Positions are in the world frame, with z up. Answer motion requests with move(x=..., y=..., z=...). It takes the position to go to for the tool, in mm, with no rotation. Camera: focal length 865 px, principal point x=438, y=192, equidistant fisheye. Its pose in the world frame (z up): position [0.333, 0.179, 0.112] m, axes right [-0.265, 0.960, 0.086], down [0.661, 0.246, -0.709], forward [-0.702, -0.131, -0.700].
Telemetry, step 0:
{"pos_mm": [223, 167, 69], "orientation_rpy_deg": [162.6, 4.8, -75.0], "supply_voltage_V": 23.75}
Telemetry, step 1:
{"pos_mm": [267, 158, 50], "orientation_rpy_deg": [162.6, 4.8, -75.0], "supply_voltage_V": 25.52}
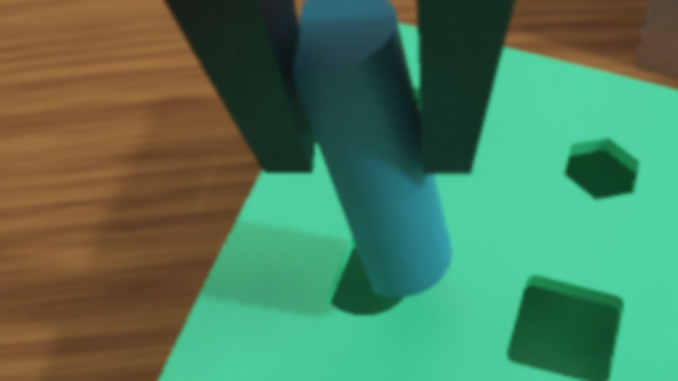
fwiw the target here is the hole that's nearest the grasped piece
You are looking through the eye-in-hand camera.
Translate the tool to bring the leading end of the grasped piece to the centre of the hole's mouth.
move(x=265, y=153, z=42)

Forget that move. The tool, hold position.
move(x=267, y=158, z=50)

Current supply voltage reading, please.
25.52 V
